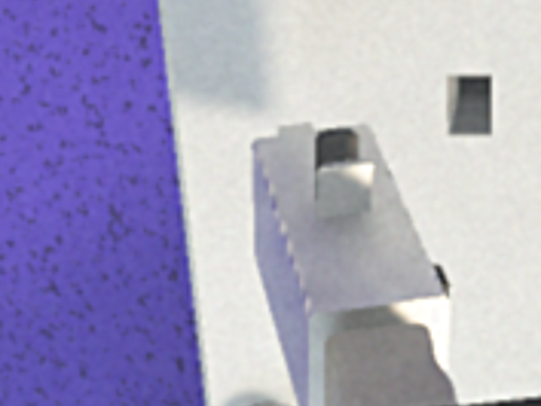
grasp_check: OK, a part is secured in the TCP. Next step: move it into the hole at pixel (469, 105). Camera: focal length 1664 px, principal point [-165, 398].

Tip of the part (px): [293, 148]
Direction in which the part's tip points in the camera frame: [0.04, -0.61, 0.79]
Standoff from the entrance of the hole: 4 mm
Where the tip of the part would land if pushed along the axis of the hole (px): [306, 118]
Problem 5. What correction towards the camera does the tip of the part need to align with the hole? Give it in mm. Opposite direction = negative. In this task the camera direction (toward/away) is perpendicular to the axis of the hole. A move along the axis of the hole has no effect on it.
4
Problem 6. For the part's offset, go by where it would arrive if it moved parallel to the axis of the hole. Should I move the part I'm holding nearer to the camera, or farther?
I should move it nearer.
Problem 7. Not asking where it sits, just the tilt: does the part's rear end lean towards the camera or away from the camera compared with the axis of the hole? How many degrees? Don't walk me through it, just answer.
3° towards
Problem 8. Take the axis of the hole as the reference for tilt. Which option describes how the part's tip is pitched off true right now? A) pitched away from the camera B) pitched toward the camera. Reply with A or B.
A
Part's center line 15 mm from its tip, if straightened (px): [245, 261]
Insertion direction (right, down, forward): [0.40, -0.57, 0.72]
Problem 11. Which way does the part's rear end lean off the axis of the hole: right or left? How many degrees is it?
21° right
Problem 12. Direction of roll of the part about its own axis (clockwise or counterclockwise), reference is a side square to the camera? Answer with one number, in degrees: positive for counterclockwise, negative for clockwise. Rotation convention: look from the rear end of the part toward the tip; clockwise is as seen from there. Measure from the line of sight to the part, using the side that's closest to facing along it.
-16
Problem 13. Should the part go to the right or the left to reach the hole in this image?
The right
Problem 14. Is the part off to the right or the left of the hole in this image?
The left
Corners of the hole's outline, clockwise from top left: [446, 75], [492, 74], [492, 135], [447, 135]
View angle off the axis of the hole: 27°
